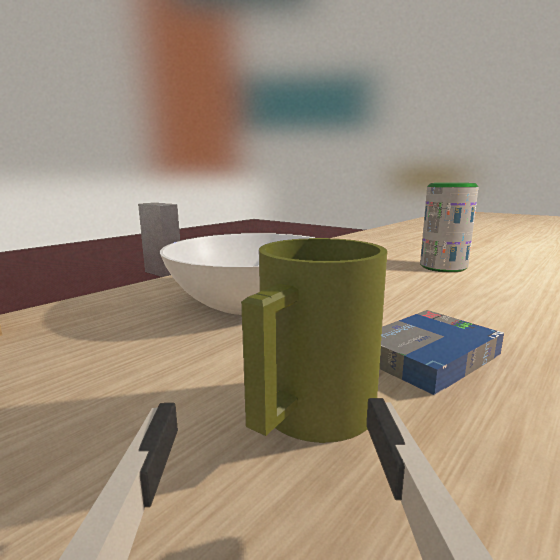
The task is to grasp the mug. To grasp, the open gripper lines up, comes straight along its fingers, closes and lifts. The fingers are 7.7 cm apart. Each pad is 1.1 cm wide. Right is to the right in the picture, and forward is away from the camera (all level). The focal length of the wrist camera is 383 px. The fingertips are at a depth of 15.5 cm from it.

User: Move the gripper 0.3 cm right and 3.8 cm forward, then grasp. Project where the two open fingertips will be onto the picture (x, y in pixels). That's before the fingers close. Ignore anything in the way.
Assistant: (201, 370) and (355, 367)

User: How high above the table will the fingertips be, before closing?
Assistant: 4.3 cm

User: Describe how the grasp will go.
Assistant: It's held firmly, and lifts cleanly.

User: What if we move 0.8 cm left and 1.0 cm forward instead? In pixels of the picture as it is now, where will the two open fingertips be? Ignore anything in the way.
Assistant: (164, 402) and (343, 398)

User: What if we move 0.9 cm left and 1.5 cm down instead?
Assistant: (158, 448) and (343, 443)
